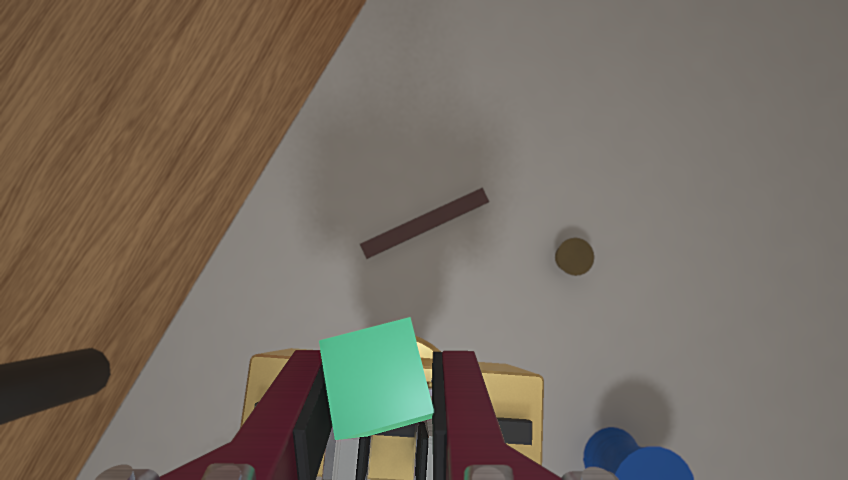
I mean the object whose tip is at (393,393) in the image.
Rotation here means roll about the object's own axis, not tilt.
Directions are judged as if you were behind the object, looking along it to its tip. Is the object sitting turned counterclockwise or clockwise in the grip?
Counterclockwise

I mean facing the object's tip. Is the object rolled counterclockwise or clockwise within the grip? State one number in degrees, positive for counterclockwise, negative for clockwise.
-15

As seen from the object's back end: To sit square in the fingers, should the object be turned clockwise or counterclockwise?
Clockwise

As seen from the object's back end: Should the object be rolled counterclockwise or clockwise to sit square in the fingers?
Clockwise
